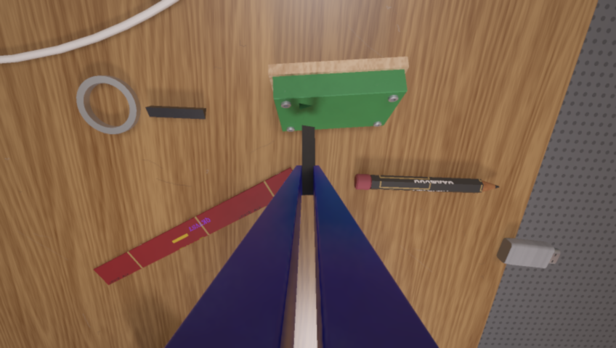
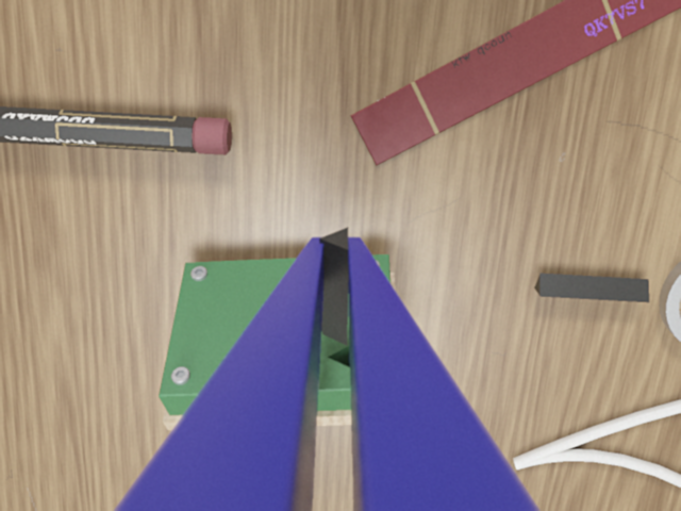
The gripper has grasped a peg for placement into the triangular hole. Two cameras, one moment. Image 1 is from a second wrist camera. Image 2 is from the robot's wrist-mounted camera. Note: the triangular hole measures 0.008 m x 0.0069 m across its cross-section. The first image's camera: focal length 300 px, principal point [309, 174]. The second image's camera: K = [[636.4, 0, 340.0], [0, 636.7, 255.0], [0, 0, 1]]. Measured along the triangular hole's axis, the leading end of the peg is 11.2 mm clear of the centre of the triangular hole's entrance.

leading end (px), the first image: [306, 127]
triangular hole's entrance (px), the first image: [303, 106]
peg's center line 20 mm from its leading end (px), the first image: [306, 166]
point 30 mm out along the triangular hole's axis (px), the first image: [307, 163]
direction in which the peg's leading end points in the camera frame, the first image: [0.00, -0.99, 0.11]
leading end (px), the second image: [338, 334]
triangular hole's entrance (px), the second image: [343, 356]
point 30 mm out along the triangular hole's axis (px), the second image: [336, 290]
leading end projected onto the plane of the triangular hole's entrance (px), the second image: [341, 356]
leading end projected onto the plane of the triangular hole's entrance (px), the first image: [305, 106]

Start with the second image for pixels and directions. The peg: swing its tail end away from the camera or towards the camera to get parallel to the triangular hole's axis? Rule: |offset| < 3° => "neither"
towards

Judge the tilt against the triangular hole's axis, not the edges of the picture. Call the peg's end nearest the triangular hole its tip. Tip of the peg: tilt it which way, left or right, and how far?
4° to the right

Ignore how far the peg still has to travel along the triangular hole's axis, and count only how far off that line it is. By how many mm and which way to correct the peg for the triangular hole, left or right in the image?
1 mm right

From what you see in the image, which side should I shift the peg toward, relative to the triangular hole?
The right
